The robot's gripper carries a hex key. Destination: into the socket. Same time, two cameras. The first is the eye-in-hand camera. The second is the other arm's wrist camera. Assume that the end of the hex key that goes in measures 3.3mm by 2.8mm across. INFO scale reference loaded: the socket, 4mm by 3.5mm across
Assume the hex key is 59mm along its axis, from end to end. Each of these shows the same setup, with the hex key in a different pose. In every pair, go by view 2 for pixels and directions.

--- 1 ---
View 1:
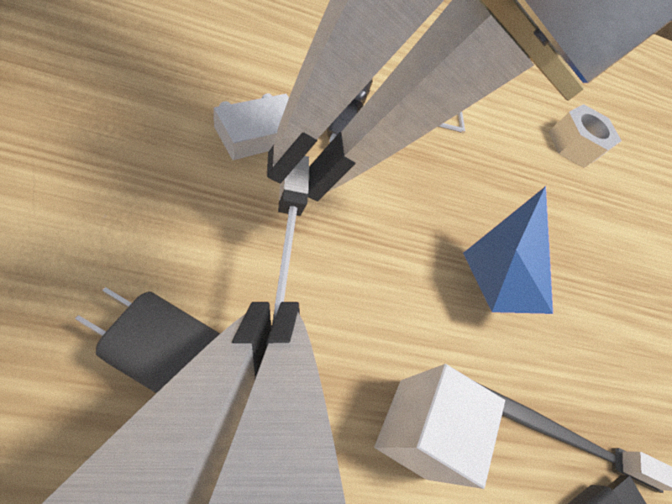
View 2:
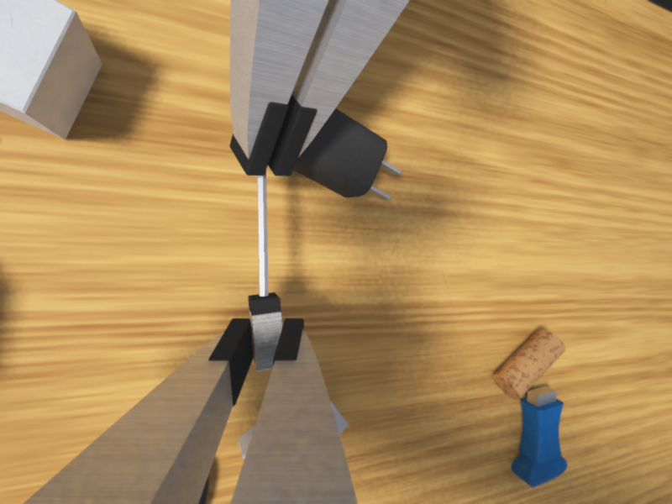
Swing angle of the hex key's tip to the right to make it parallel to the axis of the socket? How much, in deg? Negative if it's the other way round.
3.7

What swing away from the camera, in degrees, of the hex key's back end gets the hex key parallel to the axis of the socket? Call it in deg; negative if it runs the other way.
-2.7
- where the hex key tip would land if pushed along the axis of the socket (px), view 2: [263, 296]

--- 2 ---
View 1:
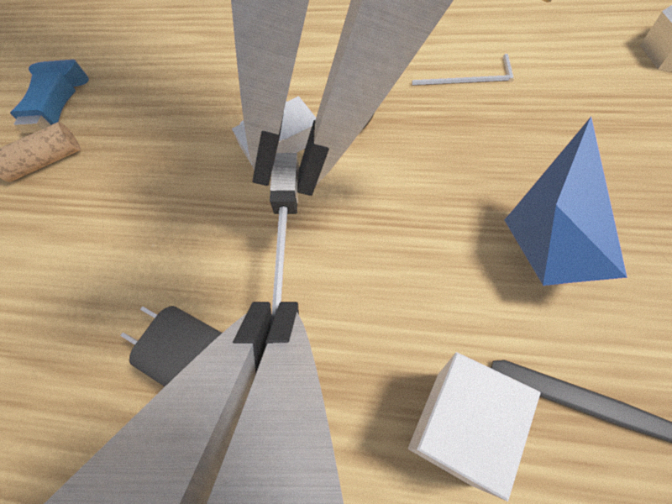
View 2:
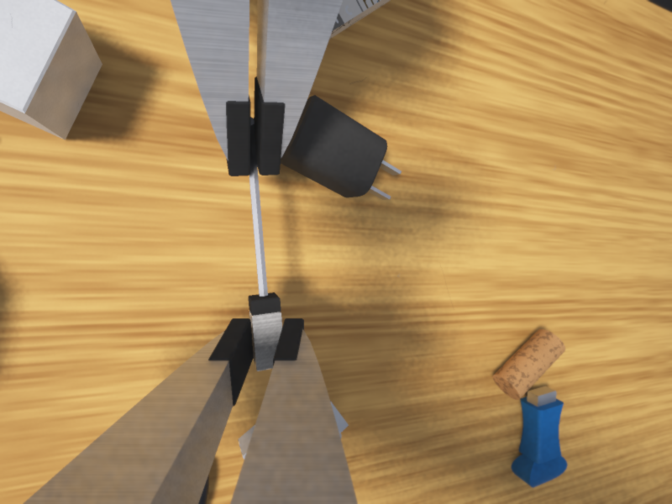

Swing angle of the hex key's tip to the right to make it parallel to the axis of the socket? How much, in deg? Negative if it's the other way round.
0.0

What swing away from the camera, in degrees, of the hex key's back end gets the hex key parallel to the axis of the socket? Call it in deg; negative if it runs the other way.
0.0
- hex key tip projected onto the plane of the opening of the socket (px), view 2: [263, 296]

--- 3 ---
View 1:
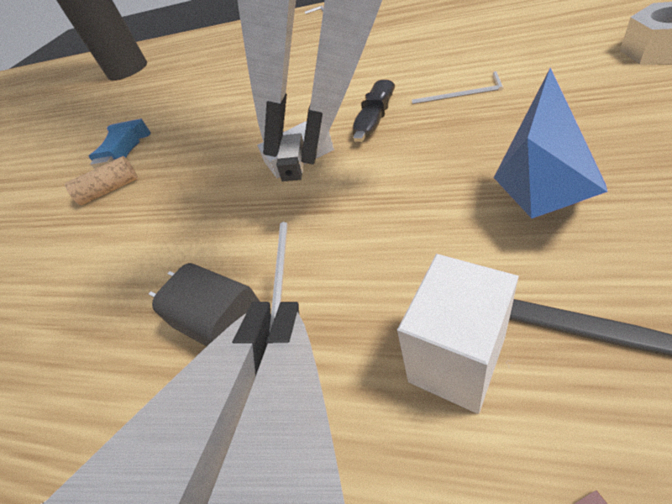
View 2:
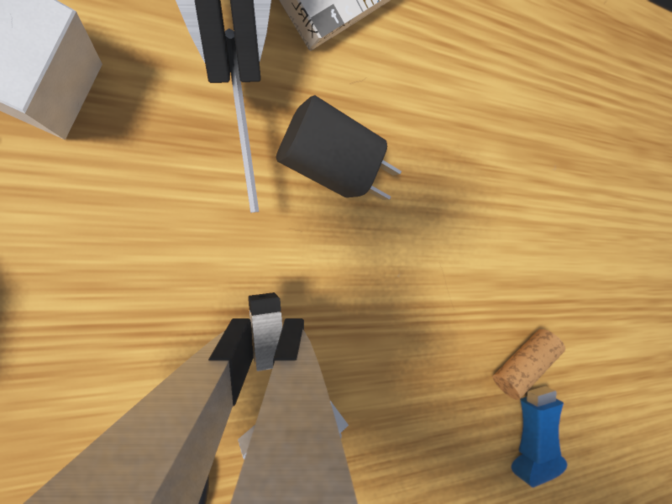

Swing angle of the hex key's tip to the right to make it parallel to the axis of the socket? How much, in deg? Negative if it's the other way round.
-3.2

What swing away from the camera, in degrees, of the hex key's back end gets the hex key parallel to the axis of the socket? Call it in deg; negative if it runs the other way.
0.4
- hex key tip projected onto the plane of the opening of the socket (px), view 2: [261, 294]

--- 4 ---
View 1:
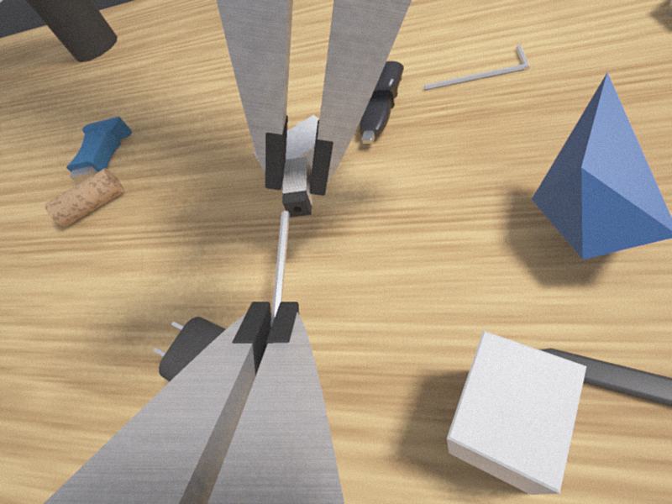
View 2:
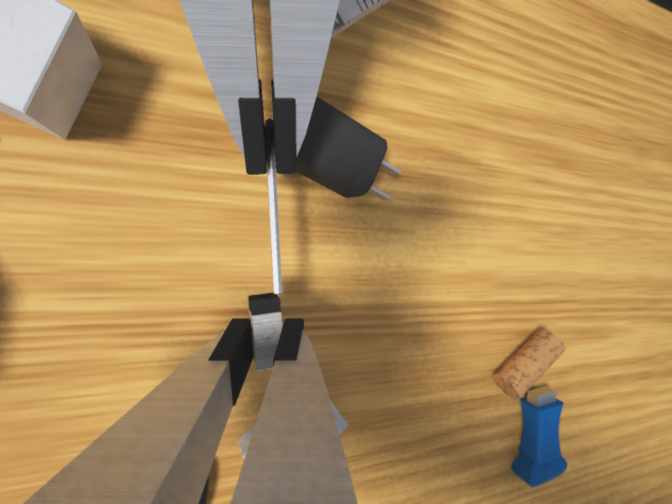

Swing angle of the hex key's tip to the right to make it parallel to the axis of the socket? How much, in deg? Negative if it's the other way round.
1.6

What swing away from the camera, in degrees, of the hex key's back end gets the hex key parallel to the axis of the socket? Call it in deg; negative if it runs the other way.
-1.8
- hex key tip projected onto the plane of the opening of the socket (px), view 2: [277, 293]
